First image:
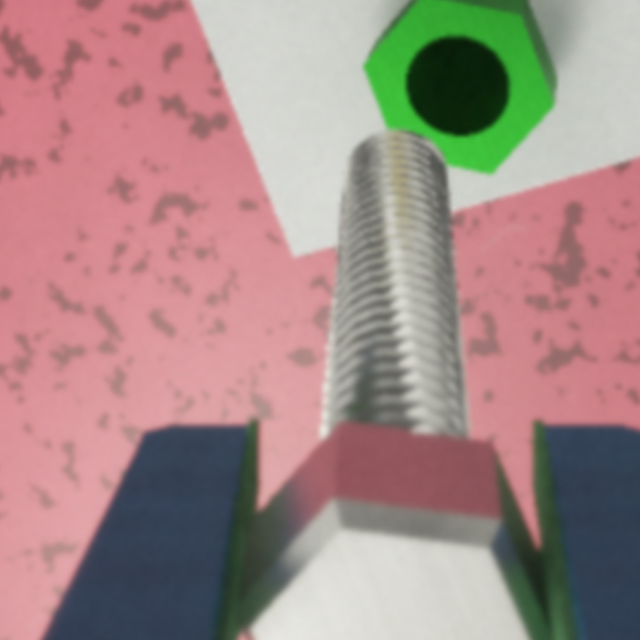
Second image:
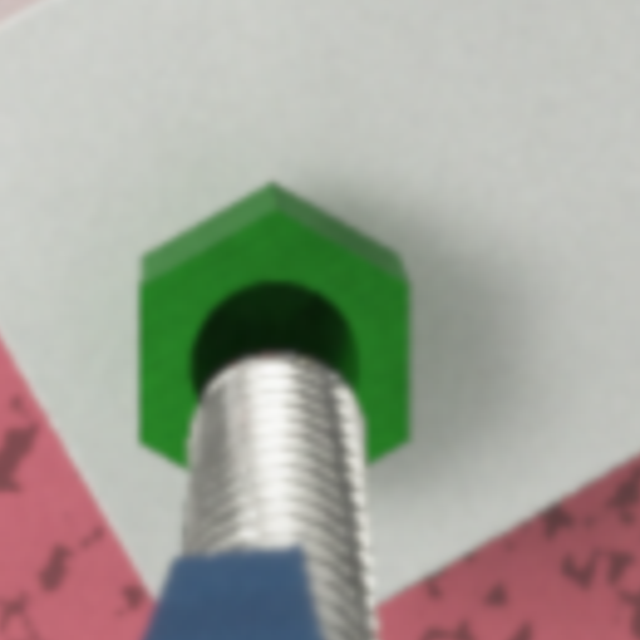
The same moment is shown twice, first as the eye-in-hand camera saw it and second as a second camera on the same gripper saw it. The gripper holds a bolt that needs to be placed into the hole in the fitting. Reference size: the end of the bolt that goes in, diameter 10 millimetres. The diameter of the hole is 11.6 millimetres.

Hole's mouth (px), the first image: [457, 86]
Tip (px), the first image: [395, 175]
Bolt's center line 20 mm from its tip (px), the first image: [395, 306]
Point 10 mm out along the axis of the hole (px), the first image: [446, 122]
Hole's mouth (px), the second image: [274, 364]
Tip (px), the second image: [278, 432]
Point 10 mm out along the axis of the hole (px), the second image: [280, 412]
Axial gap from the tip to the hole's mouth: 22.7 mm
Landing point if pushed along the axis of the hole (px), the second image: [265, 320]
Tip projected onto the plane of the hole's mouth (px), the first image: [429, 85]
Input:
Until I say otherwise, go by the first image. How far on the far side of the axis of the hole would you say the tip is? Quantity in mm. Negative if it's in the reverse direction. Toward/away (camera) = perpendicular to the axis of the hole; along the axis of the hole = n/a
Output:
1.1
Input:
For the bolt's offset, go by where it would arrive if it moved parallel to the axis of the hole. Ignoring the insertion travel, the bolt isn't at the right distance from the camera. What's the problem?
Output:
It's too far from the camera.
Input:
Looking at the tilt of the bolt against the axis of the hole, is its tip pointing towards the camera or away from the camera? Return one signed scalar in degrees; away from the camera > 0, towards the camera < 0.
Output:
-1
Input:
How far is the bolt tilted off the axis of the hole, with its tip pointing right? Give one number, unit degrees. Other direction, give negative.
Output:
-10
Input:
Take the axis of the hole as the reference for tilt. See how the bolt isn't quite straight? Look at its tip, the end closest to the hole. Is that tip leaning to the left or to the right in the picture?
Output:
Left
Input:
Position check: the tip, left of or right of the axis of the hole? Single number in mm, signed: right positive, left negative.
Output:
-2.9
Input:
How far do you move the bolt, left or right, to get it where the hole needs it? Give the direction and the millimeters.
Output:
2.9 mm right
